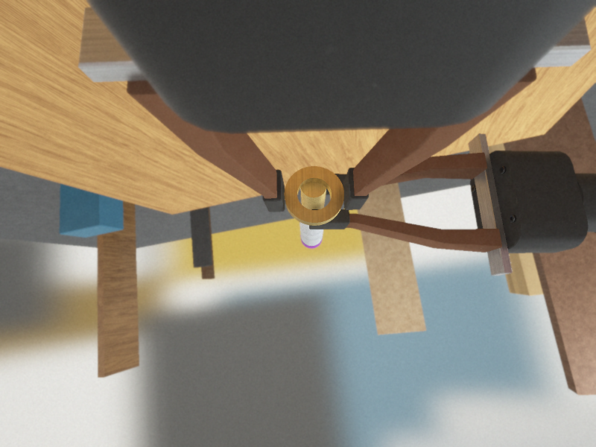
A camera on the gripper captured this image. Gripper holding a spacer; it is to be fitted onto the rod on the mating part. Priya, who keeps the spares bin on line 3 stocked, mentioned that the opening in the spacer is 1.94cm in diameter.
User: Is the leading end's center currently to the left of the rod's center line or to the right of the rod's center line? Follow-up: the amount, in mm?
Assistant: 0.4 mm right
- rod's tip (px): x=313, y=185
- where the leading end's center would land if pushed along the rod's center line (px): x=313, y=198
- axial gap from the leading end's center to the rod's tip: 0.8 mm
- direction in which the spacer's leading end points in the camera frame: [-0.01, 0.26, 0.97]
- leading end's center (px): x=313, y=197
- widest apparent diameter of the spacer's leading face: 58 px
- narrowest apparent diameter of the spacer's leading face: 54 px
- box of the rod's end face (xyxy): [300, 173, 326, 197]
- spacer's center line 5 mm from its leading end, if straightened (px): x=313, y=194
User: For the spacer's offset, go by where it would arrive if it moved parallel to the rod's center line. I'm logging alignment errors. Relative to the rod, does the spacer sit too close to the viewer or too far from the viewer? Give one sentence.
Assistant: It sits too close to the viewer.
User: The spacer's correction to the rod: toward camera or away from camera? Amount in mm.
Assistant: Away from camera, 8.1 mm.
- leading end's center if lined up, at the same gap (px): x=313, y=184
